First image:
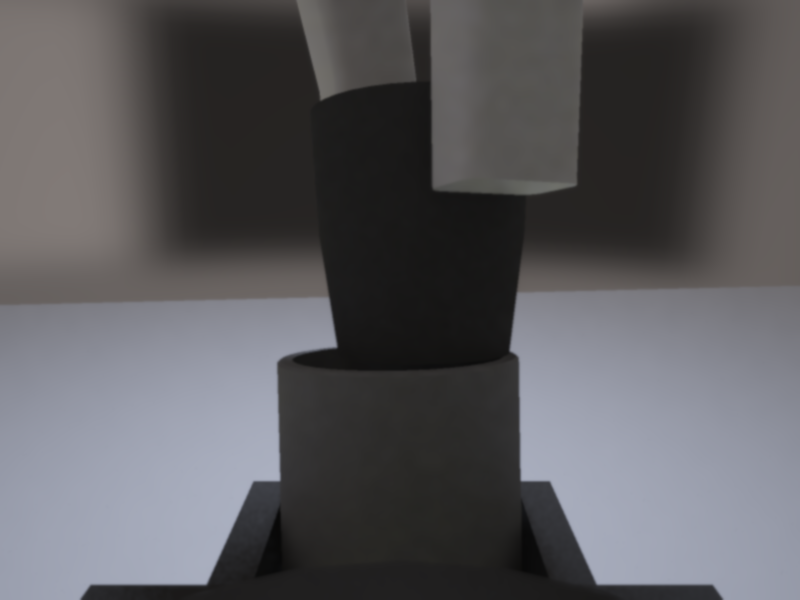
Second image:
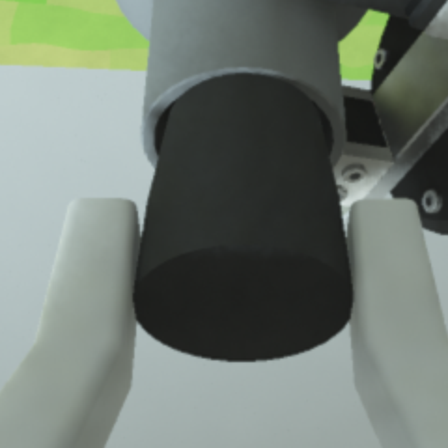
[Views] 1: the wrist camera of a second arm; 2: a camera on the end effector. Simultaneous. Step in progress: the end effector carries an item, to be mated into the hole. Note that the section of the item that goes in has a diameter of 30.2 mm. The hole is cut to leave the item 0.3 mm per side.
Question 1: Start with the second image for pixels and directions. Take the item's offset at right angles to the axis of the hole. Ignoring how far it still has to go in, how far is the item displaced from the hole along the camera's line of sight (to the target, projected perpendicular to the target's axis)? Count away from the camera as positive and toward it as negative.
-4.2 mm
